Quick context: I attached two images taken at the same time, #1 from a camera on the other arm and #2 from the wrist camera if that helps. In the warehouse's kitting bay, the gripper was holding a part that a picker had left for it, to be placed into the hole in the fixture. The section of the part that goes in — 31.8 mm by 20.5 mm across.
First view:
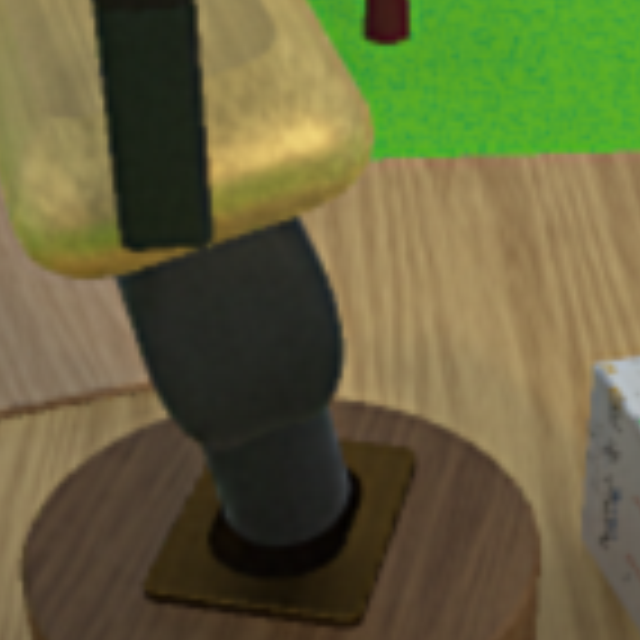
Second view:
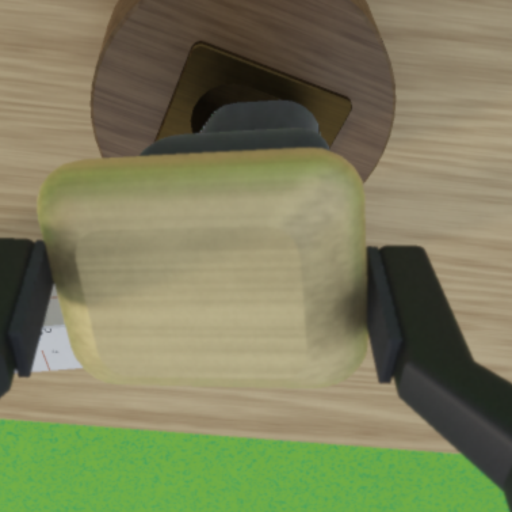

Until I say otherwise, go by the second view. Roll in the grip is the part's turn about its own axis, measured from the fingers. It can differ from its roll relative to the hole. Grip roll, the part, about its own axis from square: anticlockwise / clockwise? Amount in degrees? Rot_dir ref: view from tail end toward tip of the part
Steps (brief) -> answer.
Across its tip, its midline runs from (207, 140) to (317, 134)
Square in the fingers, that would run from (207, 132) to (317, 142)
So it's rolled about 8° anticlockwise
Final answer: anticlockwise, 8 deg

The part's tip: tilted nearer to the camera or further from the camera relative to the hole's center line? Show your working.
Tip at (261, 137)
50 mm back along its center line: (229, 214)
If it were straight, that would be at (271, 253)
The difference has a component of 37.1 px nearer to the camera
At about 3.71 px/mm, that's 37.1 / 3.71 = 10.0 mm
Its tail end leans asin(10.0 / 50) = 12° that way, so its tip points further from the camera
Final answer: further

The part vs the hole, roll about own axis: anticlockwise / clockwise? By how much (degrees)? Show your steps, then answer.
Across its tip, its midline runs from (207, 140) to (317, 134)
Matched to the hole, that would run from (211, 113) to (311, 161)
So it's rolled about 30° anticlockwise
Final answer: anticlockwise, 30 deg

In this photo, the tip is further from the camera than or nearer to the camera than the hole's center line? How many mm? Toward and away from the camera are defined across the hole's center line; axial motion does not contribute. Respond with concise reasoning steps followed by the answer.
The second view: tip at (261, 137), hole at (250, 129)
The first view: tip at (278, 475), hole at (286, 513)
Let g be the gap along the axis, d the offset away from the second view's camera, and s the offset to the right in the second view
s ≈ 2.8 mm
In the second view it looks 2.4 mm out along the axis: 0.49 g + 0.87 d - 0.01 s = 2.4
In the first view it looks 6.3 mm out along the axis: 0.8 g + 0.11 d + 0.59 s = 6.3
Solving: g = 5.9 mm, d = -0.5 mm
Final answer: nearer, 0.5 mm

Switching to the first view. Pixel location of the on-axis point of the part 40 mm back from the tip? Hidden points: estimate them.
(222, 294)

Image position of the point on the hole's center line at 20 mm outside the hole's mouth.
(281, 412)

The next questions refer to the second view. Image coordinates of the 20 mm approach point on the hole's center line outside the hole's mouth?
(253, 168)

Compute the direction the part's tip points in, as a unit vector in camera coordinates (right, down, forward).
[0.19, -0.50, 0.85]

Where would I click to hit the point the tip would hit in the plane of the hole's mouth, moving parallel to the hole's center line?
(260, 126)

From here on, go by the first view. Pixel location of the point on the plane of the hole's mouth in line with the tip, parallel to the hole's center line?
(280, 504)
